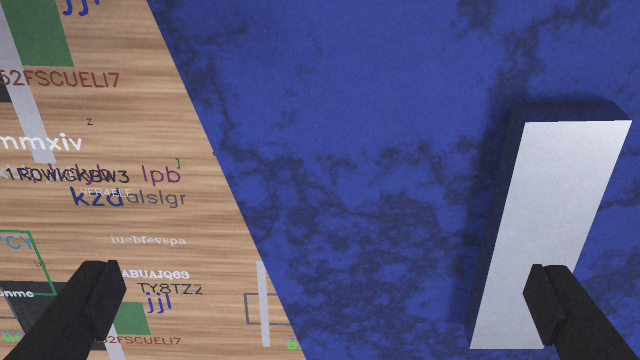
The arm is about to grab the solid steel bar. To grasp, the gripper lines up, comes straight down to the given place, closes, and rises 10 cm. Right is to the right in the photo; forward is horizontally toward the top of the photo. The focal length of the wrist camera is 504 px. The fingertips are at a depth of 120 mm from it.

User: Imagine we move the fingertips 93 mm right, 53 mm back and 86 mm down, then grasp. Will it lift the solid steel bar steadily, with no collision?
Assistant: Yes
